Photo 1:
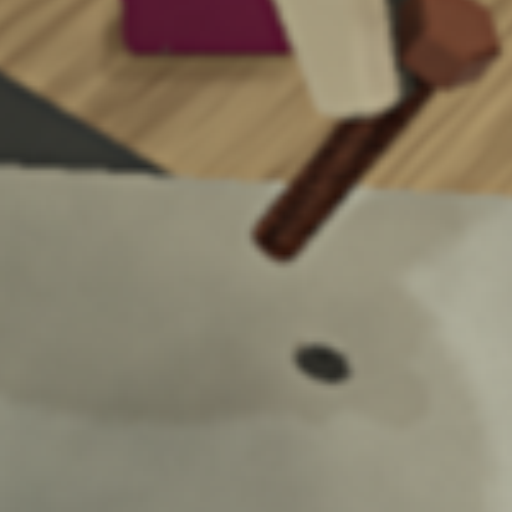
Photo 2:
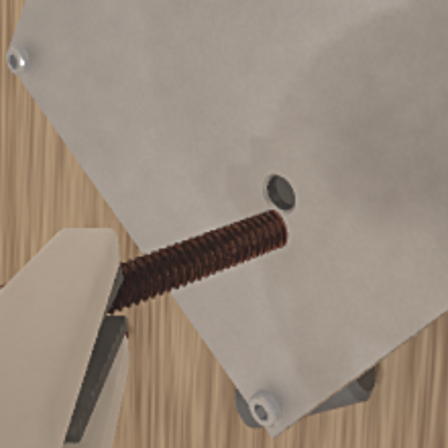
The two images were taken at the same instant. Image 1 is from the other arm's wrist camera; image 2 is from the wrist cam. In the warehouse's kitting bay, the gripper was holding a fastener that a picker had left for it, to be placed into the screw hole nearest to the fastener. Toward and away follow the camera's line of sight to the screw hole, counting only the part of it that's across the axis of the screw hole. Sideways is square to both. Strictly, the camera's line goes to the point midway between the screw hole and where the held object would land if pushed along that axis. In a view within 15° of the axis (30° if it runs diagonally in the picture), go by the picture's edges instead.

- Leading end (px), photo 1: (274, 242)
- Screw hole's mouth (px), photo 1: (324, 360)
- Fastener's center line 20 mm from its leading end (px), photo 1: (367, 131)
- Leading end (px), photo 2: (277, 227)
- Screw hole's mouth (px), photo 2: (278, 194)
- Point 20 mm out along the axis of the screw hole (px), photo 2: (191, 245)
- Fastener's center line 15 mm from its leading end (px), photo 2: (185, 262)
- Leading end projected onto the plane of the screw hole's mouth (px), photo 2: (323, 198)
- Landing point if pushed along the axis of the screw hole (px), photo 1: (247, 320)
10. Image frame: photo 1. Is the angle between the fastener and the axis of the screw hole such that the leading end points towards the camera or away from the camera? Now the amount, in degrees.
7° away
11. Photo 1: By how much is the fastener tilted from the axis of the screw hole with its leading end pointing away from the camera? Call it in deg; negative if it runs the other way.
7
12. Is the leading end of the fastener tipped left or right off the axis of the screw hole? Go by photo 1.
Left
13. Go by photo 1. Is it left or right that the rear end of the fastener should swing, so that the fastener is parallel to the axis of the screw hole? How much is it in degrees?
15° left
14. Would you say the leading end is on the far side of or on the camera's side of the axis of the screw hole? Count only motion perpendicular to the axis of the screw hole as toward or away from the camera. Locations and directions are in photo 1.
Far side
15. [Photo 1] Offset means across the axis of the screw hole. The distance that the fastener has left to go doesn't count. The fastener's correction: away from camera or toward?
Toward the camera.
